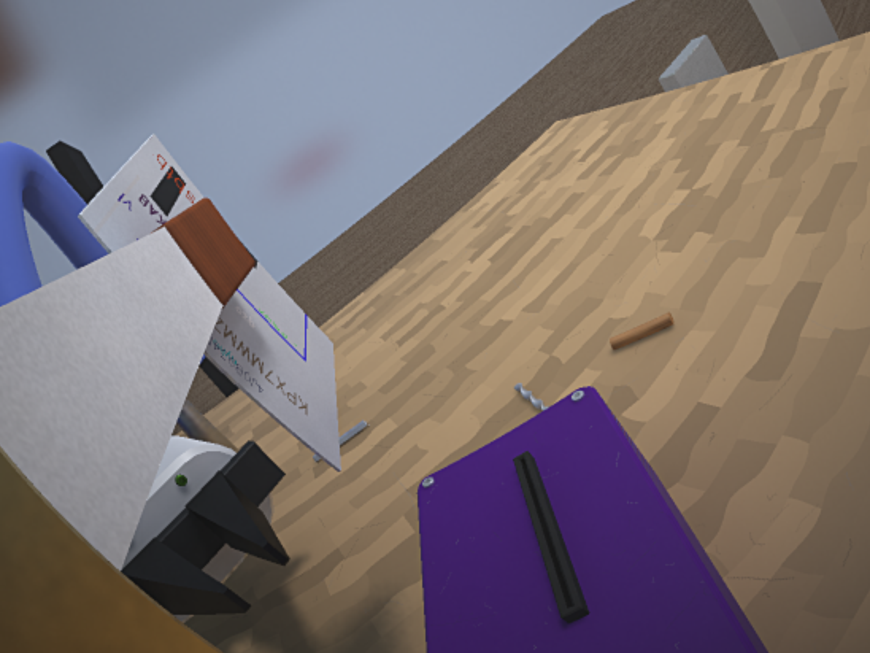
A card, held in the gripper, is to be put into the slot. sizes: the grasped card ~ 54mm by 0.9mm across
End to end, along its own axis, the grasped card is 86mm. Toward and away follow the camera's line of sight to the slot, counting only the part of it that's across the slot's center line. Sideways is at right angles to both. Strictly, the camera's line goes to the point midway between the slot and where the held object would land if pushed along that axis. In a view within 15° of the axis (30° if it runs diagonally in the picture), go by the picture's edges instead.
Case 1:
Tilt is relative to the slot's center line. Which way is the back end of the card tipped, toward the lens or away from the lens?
Toward the lens
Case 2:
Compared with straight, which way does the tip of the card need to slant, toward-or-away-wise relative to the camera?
Toward the camera
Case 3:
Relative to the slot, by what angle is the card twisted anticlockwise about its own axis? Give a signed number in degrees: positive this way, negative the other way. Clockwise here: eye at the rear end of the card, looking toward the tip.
0.0
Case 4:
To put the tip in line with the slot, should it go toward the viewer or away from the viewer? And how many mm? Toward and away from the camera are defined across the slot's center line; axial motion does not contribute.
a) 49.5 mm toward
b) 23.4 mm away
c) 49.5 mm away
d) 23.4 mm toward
a
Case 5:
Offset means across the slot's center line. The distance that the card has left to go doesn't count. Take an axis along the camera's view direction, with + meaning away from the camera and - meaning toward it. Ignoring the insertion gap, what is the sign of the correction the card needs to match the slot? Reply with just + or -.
-
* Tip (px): (335, 400)
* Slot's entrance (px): (542, 523)
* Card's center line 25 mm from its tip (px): (279, 346)
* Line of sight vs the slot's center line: 44.2 deg
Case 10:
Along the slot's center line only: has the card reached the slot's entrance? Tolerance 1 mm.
No
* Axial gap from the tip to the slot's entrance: 40.3 mm
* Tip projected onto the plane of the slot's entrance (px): (416, 485)
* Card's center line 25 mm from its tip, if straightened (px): (280, 336)
